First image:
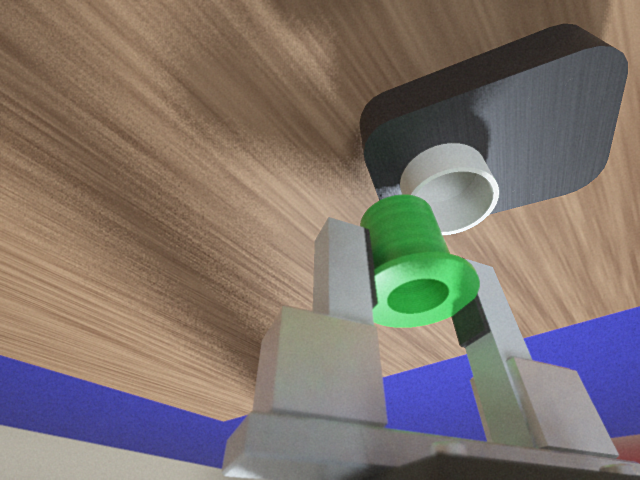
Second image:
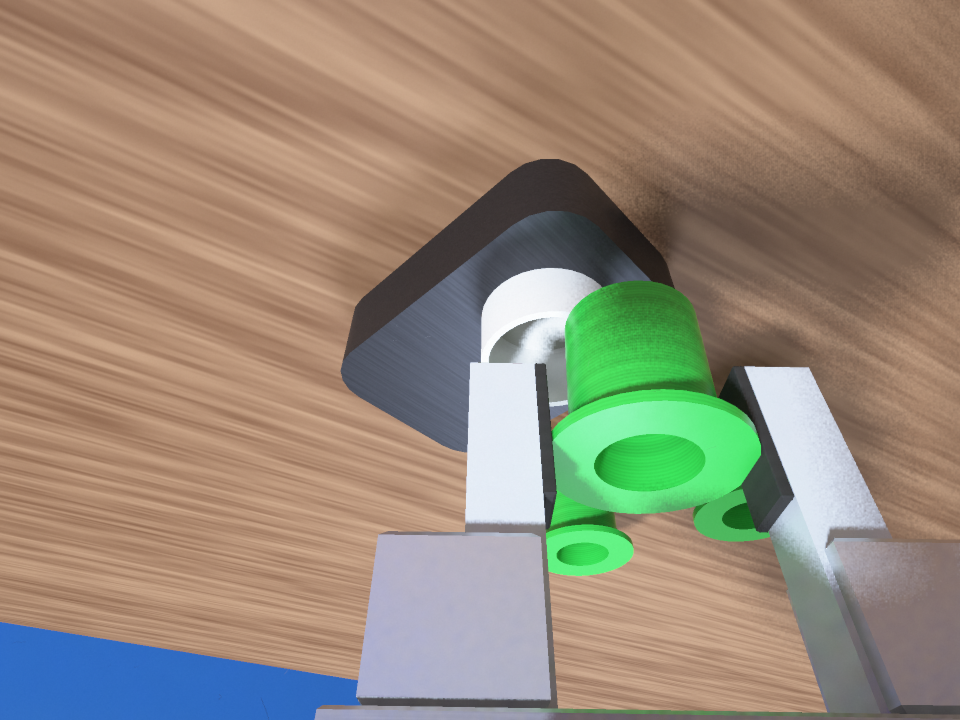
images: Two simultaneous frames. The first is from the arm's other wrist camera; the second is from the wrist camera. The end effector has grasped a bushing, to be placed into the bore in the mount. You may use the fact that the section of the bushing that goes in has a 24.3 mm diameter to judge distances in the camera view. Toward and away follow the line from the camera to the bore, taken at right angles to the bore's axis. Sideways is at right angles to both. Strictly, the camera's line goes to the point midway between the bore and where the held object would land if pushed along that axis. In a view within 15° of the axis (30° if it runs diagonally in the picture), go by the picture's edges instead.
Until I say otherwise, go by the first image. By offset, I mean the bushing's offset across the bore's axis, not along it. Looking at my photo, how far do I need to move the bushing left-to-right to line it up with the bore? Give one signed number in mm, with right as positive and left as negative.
+18 mm
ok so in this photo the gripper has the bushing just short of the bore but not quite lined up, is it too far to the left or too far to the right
too far to the left
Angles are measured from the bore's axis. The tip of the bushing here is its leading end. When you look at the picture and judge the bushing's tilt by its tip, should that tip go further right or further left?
The tip should go further right.
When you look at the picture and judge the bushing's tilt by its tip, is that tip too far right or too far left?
The tip is too far left.
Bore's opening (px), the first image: x=451, y=204
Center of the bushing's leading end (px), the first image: x=396, y=223
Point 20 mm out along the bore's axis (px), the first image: x=468, y=250
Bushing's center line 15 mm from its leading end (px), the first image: x=406, y=257
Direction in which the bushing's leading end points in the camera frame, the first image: [-0.05, -0.72, 0.69]
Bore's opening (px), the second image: x=550, y=362
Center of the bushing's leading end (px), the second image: x=629, y=329
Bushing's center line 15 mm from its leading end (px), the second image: x=638, y=391
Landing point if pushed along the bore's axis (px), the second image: x=627, y=320
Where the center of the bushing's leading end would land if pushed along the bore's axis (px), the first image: x=395, y=218
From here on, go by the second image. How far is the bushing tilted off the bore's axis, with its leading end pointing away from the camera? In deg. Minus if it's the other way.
-1
